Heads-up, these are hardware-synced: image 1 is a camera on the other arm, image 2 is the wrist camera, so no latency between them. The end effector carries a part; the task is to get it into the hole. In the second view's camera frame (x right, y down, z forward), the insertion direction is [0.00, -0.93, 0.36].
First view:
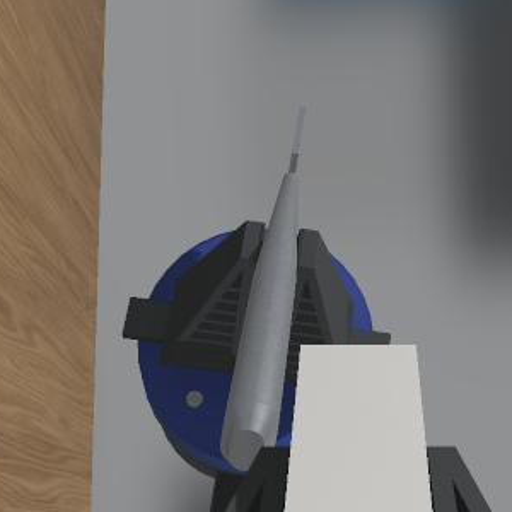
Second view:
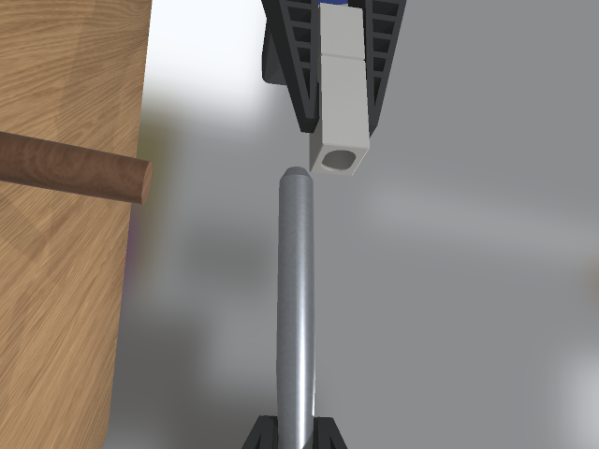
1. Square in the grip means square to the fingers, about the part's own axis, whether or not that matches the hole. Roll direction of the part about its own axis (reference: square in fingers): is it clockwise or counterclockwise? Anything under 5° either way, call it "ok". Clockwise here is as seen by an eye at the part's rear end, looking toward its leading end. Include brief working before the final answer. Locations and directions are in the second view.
Across its leading end, its midline runs from x=286, y=173 to x=306, y=173
Square in the fingers, that would run from x=286, y=173 to x=306, y=173
So it's rolled about 0°
Final answer: ok
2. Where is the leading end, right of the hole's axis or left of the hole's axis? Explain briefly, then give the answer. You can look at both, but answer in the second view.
Leading end at x=296, y=173, hole at x=338, y=161
Gap along the axis ≈ 18.9 mm
Pushed straight in, it lands at x=296, y=117
Its miss has a component of 40.8 px left
Scale that way ≈ 3.05 px/mm
Offset = 40.8 / 3.05 = 13.4 mm
Final answer: Left
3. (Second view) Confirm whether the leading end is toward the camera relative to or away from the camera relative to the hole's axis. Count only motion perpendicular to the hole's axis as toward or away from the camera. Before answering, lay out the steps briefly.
The second view: leading end at x=296, y=173, hole at x=338, y=161
The first view: leading end at x=246, y=450, hole at x=358, y=405
Let g be the gap along the axis, d the offset away from the second view's camera, and s the offset to the right in the second view
s ≈ -13.4 mm
In the second view it looks 3.2 mm out along the axis: 0.88 g + 0.47 d + 0.02 s = 3.2
In the first view it looks -7.6 mm out along the axis: 0.62 g + 0.76 d - 0.18 s = -7.6
Solving: g = 19.5 mm, d = -29.0 mm
Final answer: Toward
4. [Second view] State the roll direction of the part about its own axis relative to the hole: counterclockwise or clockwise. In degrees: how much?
10° counterclockwise
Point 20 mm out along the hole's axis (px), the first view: x=358, y=326
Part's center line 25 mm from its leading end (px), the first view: x=260, y=363
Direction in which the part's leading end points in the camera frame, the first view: [0.00, 0.34, -0.94]
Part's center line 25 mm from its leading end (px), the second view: x=296, y=255
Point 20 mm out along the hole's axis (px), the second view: x=339, y=213
